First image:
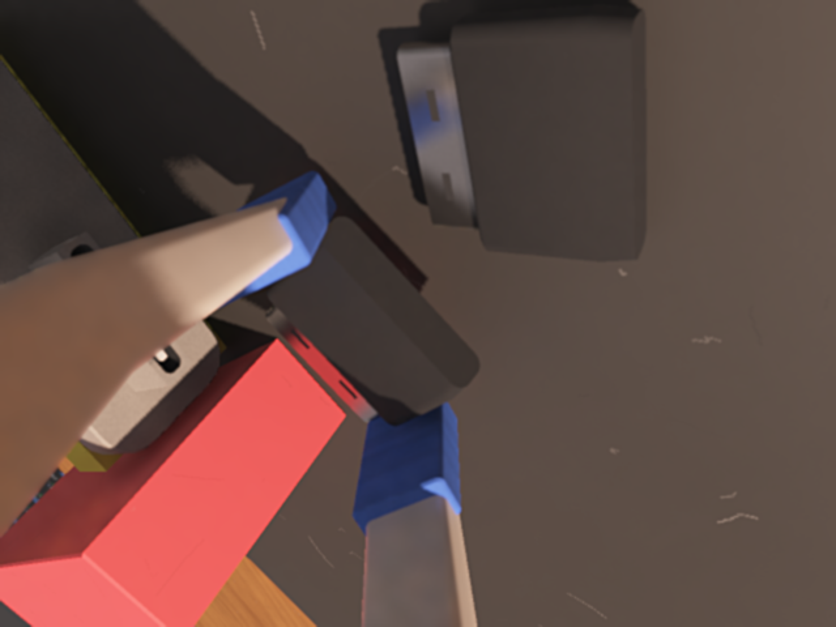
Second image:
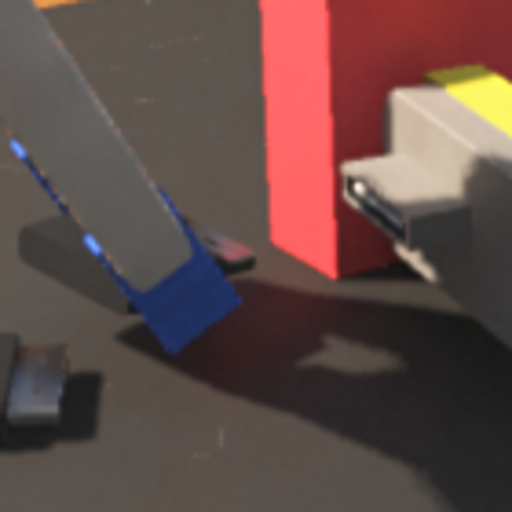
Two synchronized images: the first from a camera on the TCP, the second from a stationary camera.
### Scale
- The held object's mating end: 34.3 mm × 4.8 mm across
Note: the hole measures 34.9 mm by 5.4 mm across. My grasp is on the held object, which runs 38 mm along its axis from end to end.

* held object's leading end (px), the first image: (322, 364)
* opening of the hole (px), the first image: (128, 311)
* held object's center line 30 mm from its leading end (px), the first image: (382, 317)
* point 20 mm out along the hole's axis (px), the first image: (177, 296)
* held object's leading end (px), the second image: (206, 237)
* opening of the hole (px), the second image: (375, 207)
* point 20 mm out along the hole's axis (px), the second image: (290, 222)
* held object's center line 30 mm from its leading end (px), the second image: (102, 263)
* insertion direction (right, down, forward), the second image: [0.90, -0.15, 0.42]
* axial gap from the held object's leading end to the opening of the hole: 29.0 mm
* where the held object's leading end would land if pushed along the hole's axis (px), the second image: (325, 216)
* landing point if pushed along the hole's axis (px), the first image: (244, 376)
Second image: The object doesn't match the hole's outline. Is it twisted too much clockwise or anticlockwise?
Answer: clockwise
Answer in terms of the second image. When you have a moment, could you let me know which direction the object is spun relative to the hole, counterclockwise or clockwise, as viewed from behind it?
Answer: Clockwise
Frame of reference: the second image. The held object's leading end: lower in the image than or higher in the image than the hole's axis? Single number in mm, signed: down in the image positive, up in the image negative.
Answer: 0.0
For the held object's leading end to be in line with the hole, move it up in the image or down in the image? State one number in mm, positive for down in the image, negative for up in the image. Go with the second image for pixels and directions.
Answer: 0.0
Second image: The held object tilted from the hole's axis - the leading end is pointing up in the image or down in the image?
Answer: up
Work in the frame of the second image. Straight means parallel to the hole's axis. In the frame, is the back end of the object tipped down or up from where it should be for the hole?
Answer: down
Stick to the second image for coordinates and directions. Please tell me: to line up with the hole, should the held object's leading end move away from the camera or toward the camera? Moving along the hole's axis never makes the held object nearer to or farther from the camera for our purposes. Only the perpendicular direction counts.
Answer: toward
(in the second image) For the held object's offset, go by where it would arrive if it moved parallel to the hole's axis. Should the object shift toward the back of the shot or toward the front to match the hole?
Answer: Toward the front
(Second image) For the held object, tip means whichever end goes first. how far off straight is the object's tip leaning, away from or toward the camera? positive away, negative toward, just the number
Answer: +21.3°
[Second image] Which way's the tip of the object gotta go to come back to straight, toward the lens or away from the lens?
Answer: Toward
